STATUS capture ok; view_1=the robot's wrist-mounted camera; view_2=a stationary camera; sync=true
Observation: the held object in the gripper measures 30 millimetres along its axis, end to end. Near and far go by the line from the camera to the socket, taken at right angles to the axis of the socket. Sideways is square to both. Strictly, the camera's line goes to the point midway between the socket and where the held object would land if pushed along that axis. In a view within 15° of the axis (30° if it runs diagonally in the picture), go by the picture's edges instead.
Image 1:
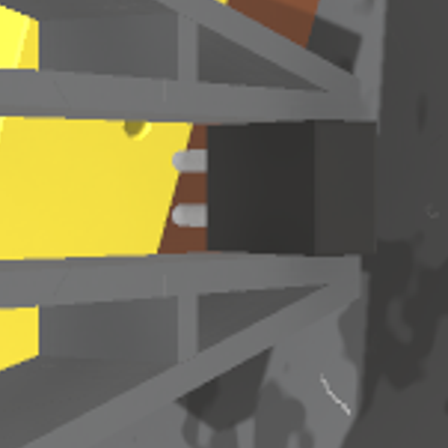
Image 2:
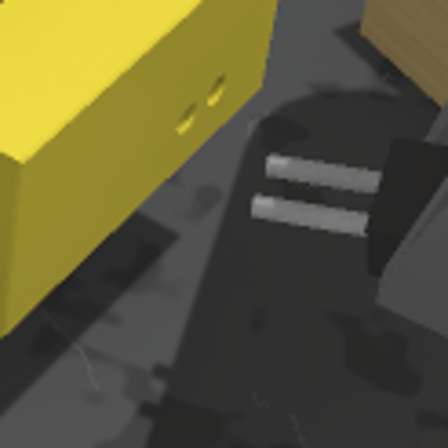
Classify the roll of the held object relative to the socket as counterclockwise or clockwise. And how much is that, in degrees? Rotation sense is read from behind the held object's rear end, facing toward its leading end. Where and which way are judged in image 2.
Counterclockwise, 7°
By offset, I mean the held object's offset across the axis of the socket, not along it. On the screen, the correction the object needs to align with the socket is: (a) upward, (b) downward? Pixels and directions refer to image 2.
(a) upward
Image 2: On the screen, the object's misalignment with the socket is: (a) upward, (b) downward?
(b) downward
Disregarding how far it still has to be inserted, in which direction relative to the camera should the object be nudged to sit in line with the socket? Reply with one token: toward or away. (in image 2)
away
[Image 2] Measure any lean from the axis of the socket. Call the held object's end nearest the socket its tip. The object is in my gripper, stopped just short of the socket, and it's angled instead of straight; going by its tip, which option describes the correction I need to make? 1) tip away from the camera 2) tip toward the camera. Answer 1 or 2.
1
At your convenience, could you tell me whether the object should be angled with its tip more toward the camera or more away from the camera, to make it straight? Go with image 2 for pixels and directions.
Away
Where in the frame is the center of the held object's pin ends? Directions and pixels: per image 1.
[181, 188]
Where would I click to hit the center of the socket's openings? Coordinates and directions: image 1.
[144, 99]
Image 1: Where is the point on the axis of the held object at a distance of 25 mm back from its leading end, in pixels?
[317, 188]
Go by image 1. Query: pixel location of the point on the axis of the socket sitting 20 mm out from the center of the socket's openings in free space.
[260, 160]
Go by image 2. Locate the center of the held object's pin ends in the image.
[261, 185]
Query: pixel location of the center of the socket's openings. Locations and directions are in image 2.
[202, 104]
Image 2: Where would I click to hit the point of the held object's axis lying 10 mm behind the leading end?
[373, 204]
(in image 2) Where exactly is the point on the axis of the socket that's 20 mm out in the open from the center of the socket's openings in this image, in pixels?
[391, 204]
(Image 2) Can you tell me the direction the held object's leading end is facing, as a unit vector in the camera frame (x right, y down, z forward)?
[-0.90, -0.14, 0.42]
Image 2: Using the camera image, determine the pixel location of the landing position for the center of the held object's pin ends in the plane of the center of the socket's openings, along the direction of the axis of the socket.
[167, 134]
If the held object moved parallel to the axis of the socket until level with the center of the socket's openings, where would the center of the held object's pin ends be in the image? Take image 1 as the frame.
[126, 156]
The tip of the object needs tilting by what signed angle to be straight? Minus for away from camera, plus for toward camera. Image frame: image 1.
+14°
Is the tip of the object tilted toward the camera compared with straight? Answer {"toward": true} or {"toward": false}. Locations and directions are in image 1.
{"toward": false}
